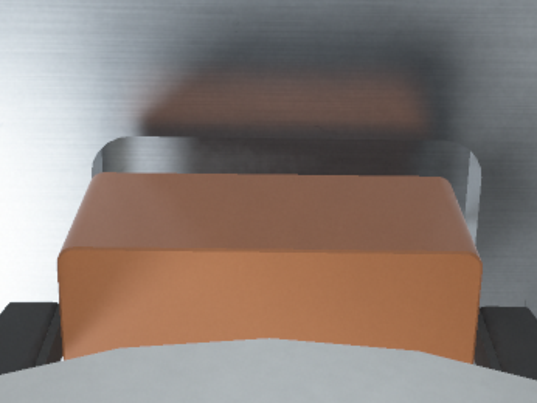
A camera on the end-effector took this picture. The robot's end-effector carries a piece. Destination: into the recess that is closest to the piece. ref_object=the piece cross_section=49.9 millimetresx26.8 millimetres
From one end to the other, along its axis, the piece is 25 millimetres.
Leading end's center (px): (270, 261)
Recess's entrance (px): (285, 245)
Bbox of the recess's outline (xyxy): [89, 135, 484, 346]
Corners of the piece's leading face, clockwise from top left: (88, 171), (453, 175), (439, 345), (98, 342)
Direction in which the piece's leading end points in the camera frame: [-0.01, -0.38, 0.92]

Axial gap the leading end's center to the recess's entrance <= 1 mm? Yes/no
No
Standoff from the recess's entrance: 10.6 mm
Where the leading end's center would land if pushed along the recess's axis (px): (270, 231)

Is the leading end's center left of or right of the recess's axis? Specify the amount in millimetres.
Left, 2.3 mm

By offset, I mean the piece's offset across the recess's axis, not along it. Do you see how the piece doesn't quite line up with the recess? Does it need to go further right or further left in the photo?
It needs to go further right.

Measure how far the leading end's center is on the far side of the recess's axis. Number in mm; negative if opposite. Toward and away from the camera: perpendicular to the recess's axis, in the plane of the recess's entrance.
-2.5

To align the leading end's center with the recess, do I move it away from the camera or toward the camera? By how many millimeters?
Away, 2.5 mm
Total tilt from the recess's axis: 0°
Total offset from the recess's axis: 3.3 mm
